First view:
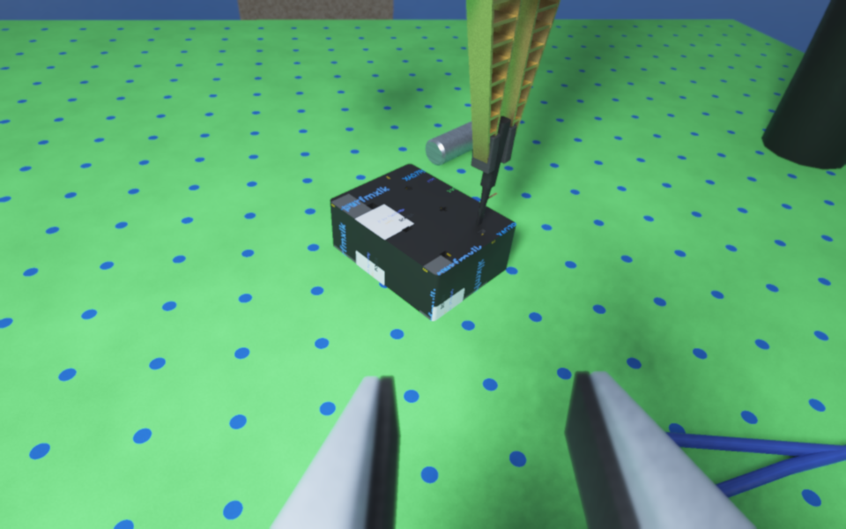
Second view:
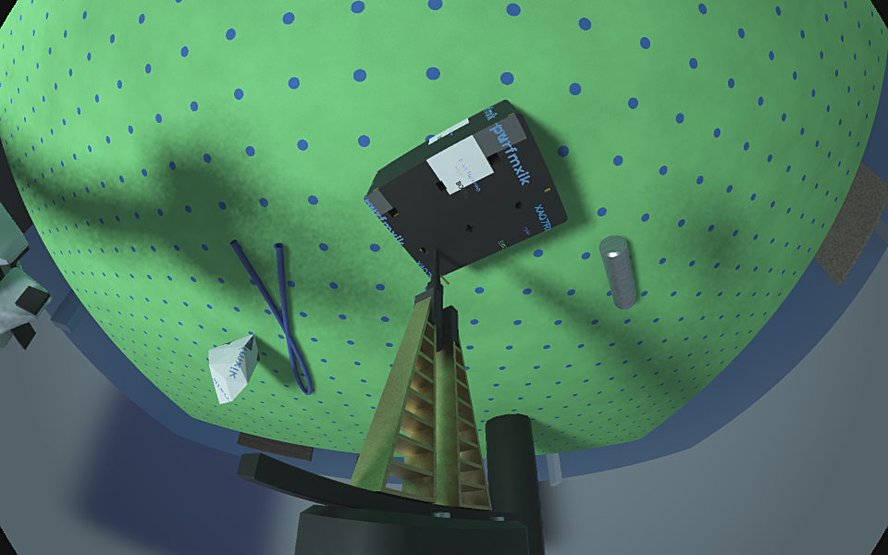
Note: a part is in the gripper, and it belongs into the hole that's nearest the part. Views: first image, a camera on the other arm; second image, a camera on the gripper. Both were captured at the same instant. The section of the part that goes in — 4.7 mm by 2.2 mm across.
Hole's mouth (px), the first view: (481, 232)
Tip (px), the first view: (478, 223)
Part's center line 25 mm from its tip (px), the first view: (487, 187)
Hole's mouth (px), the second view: (424, 250)
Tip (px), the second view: (437, 251)
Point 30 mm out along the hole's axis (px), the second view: (421, 286)
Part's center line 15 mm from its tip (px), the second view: (436, 269)
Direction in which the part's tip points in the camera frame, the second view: [0.02, -0.71, 0.70]
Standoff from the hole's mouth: 0 mm
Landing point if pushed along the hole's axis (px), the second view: (437, 251)
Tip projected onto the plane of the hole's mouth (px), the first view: (478, 224)
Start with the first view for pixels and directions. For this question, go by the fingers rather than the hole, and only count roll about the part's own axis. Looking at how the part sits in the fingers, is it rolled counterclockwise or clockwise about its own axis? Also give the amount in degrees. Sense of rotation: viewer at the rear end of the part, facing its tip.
Can't tell exactly from this view: probably between 26° clockwise and 4° counterclockwise. A closer look or another angle would help.
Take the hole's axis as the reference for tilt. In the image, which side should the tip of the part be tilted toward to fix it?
Right
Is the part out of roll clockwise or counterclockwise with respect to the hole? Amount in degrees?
Hard to tell from this view: probably between 9° clockwise and 21° counterclockwise. I'd look again from closer, or from another side.
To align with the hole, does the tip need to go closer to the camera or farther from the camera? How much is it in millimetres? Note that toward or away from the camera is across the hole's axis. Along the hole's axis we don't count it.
7 mm closer
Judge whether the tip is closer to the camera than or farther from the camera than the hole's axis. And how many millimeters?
7 mm farther
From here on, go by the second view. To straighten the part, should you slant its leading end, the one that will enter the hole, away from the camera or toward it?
away
